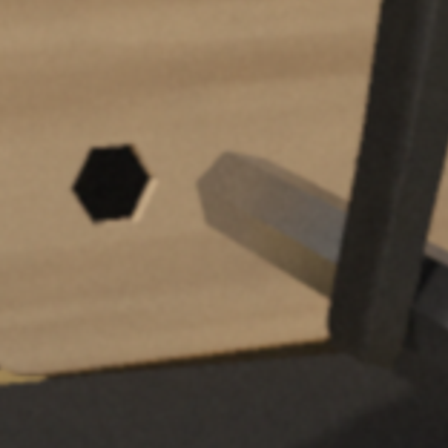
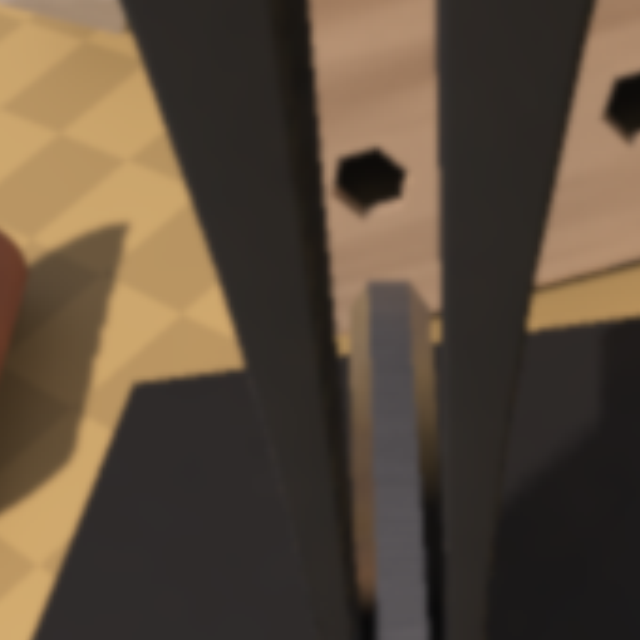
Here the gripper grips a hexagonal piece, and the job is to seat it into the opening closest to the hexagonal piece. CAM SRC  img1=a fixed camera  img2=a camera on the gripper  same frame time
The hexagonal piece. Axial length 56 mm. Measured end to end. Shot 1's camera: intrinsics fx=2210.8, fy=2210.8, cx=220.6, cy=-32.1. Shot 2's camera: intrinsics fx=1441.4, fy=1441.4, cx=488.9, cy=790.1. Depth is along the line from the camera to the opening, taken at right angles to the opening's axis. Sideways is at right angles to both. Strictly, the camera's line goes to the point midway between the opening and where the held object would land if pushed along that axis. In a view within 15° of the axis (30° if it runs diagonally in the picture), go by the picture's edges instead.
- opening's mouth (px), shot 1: (114, 184)
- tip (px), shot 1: (235, 190)
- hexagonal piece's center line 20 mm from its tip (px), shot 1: (322, 239)
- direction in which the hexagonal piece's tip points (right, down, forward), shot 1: [-0.36, -0.11, 0.93]
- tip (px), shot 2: (389, 308)
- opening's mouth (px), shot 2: (370, 183)
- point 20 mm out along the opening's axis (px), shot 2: (364, 295)
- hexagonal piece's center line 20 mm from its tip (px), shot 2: (395, 456)
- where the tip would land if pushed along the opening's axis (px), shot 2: (394, 156)
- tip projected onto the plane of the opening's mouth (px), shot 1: (148, 158)

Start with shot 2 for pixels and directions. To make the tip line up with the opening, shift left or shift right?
left

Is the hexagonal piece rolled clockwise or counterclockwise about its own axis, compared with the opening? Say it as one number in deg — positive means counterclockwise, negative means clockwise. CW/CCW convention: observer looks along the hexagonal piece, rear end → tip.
-17.0

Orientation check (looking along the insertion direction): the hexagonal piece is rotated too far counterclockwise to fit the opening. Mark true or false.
False

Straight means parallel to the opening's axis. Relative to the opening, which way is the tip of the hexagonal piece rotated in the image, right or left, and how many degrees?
Left, 3.0 degrees

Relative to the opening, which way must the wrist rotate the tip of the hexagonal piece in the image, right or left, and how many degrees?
Right, 3.0 degrees

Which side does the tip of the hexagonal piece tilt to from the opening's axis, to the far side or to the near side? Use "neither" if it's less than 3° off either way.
near side

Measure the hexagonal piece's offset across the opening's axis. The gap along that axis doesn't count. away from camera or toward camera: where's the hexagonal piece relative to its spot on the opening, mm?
toward camera, 3.6 mm
